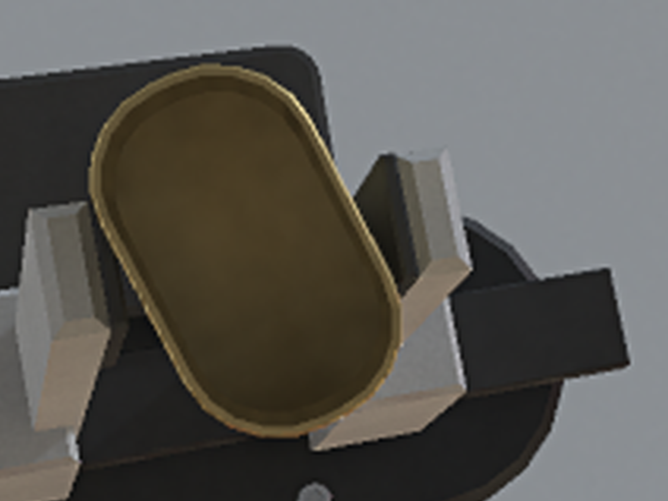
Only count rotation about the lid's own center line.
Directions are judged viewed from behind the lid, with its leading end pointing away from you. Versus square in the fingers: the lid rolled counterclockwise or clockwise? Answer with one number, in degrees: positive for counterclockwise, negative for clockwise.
-18

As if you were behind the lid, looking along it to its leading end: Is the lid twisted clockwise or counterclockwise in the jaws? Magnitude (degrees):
clockwise, 18°
